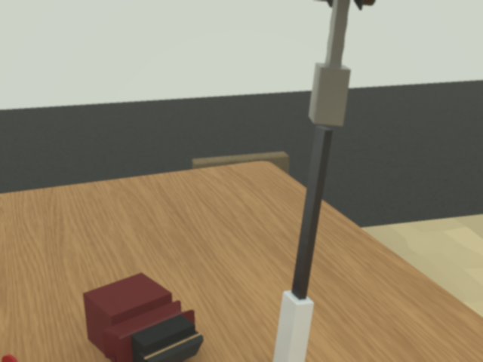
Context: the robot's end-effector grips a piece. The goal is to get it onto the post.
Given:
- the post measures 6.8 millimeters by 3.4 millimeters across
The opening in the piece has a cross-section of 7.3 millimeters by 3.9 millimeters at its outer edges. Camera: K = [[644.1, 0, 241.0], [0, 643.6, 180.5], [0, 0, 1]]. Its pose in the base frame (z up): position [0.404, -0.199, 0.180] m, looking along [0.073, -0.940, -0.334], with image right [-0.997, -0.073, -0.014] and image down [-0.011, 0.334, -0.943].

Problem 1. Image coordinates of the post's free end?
(324, 128)
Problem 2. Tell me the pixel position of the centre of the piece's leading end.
(325, 121)
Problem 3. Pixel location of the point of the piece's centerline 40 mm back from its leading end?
(340, 11)
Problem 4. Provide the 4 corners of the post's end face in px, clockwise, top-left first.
(315, 125), (323, 126), (332, 130), (325, 130)
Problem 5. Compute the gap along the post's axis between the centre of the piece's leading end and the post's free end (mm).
3 mm
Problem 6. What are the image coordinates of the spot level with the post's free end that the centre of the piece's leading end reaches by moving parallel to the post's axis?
(324, 128)
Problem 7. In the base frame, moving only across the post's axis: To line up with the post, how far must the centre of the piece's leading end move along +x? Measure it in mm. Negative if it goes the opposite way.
0
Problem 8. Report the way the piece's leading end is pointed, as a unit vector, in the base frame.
[0.10, 0.06, -0.99]
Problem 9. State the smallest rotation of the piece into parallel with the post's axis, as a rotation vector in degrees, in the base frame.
[1, -1, 0]
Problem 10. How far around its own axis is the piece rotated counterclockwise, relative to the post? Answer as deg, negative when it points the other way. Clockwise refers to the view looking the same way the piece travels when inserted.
-22.3
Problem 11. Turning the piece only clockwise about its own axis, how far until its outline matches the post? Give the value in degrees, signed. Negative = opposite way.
-22.3
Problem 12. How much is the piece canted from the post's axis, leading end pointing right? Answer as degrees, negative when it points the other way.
1.1
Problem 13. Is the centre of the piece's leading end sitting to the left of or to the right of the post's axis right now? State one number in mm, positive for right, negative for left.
0
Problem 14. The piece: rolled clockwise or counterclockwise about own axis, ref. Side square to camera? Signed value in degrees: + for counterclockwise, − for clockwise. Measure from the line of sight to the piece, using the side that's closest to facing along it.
10.1
